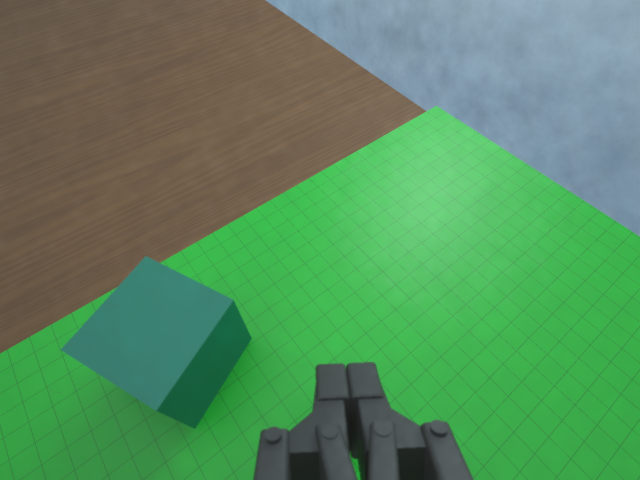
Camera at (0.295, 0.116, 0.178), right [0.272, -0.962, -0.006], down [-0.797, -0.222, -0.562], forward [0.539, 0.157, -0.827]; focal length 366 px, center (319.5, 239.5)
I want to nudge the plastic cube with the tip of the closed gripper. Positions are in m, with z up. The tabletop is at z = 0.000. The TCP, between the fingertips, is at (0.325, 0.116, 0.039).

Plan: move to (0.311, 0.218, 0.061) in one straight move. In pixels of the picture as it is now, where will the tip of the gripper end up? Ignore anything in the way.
(41, 330)

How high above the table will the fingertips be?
0.061 m

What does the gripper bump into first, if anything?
The plastic cube

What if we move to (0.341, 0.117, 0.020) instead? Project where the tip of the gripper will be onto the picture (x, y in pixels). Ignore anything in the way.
(350, 362)

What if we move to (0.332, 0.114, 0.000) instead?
(349, 396)

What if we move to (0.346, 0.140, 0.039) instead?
(299, 321)
